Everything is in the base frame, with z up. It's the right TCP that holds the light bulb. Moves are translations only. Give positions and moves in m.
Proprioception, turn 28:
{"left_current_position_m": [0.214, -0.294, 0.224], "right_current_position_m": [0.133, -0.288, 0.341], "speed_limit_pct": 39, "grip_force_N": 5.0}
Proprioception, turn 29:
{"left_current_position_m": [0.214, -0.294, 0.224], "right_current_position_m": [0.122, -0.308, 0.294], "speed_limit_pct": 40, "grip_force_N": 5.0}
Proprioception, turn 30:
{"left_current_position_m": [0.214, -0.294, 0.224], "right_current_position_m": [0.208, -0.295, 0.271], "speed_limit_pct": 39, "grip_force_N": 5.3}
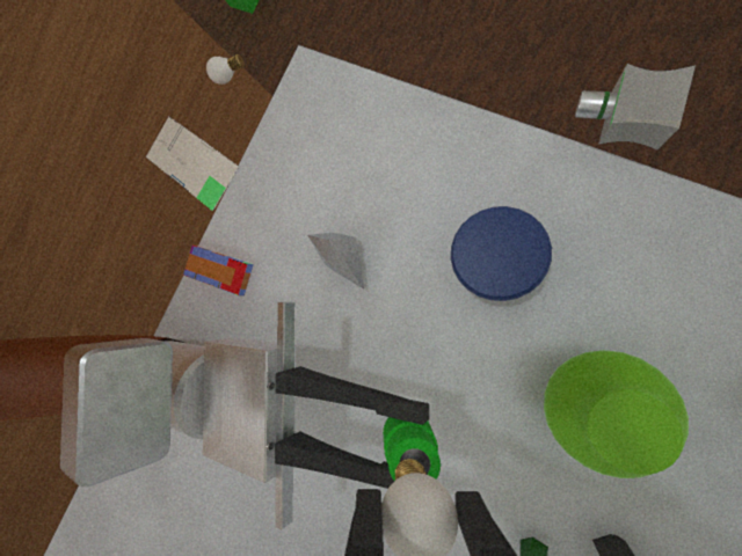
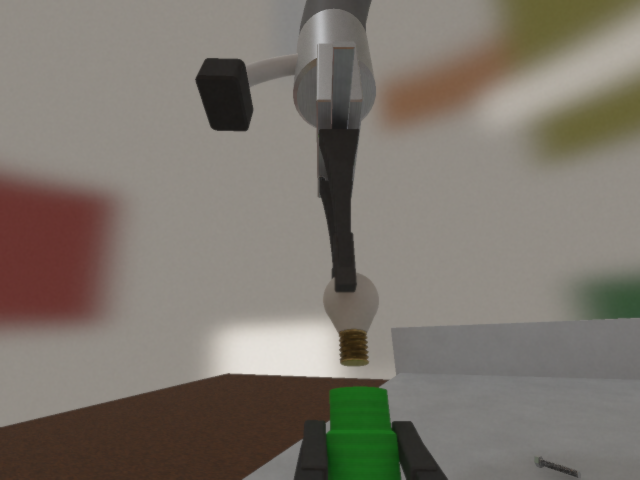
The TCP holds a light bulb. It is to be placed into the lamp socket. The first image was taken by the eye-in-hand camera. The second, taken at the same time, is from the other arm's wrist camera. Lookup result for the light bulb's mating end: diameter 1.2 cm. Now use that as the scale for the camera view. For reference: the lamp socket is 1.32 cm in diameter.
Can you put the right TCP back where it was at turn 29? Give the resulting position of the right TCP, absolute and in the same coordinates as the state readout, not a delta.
[0.122, -0.308, 0.294]

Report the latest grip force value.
5.3 N
